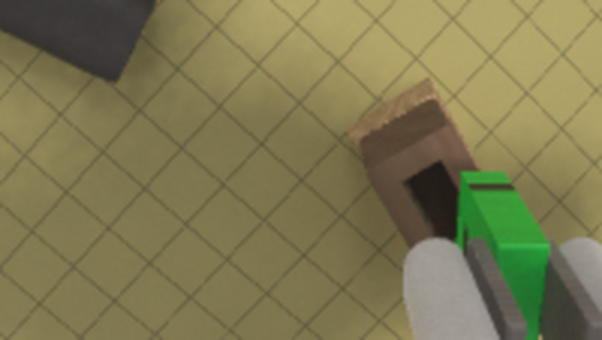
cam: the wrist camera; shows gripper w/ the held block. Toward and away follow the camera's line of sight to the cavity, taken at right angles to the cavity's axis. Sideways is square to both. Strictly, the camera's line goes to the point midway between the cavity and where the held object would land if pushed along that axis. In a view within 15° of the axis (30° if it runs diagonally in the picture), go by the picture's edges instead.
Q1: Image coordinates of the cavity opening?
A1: [449, 219]
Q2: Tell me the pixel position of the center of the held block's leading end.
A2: [478, 229]
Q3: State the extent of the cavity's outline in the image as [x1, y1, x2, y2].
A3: [401, 159, 495, 277]
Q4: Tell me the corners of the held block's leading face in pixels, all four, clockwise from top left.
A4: [460, 170], [503, 170], [494, 285], [452, 285]
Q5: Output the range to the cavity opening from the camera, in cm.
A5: 15.5 cm
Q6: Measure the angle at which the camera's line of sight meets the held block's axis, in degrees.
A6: 23.0 degrees
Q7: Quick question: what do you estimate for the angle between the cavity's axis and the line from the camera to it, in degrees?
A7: 21.5 degrees
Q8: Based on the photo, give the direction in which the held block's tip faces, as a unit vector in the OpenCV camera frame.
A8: [0.05, -0.27, 0.96]
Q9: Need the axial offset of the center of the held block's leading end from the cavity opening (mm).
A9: 9 mm
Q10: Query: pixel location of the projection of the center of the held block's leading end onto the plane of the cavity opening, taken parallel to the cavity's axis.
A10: [468, 210]
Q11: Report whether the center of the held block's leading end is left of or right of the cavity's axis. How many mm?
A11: right, 3 mm
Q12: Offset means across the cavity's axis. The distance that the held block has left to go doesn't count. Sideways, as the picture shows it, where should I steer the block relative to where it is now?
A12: Further left
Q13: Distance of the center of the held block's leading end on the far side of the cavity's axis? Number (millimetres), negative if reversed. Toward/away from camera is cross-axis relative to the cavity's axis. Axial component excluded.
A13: 0
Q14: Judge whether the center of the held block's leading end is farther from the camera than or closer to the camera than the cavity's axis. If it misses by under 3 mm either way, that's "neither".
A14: neither
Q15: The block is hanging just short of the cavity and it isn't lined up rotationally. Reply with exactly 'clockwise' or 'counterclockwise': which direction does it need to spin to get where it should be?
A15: counterclockwise
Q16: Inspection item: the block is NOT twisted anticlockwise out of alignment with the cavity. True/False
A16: True
